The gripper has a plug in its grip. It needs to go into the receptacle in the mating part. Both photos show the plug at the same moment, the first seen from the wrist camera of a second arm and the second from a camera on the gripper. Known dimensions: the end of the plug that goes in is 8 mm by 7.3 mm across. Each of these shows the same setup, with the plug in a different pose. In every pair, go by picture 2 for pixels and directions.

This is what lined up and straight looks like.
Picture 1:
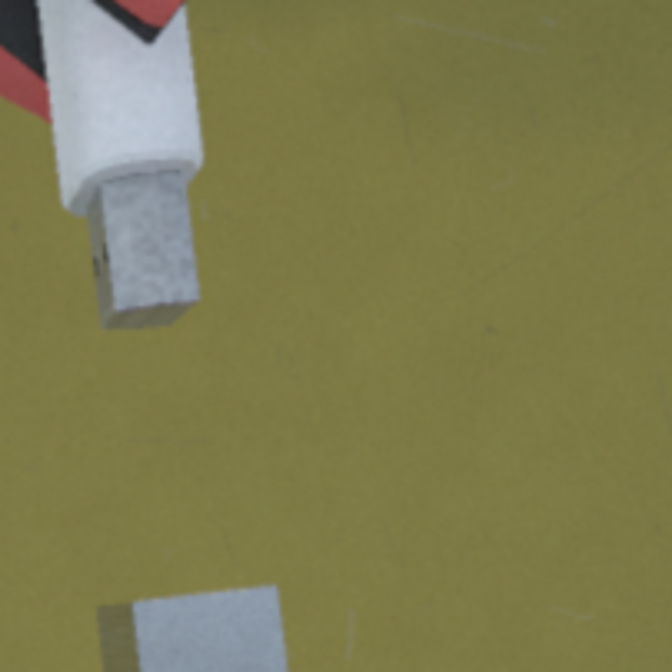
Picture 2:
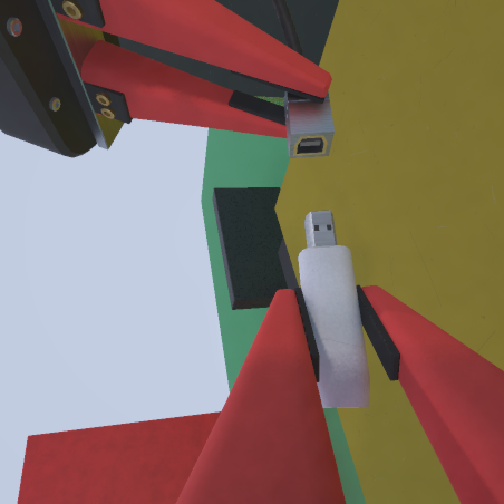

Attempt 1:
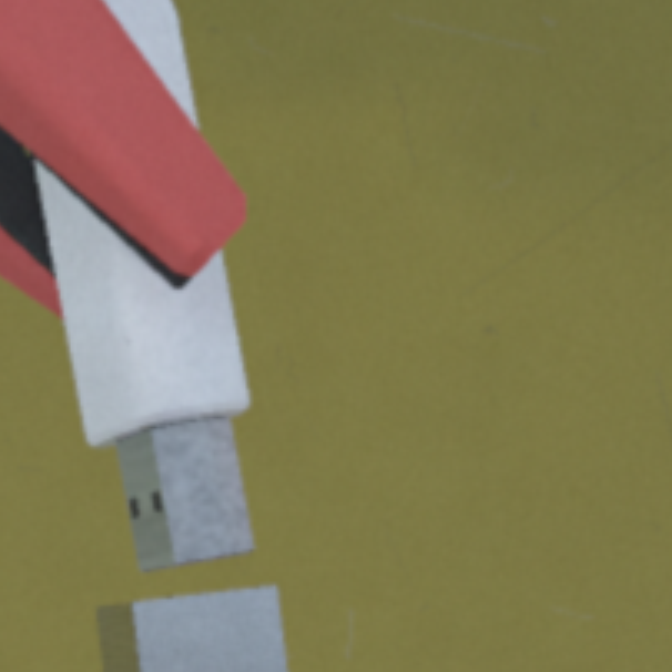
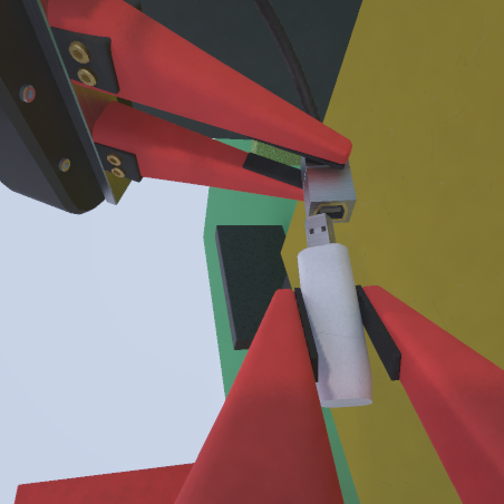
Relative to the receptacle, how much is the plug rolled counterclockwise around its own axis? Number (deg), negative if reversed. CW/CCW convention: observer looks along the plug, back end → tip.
17.4
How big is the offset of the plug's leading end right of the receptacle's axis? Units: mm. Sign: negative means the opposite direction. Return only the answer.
-4.2
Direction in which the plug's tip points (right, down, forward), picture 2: [0.00, -0.83, 0.55]
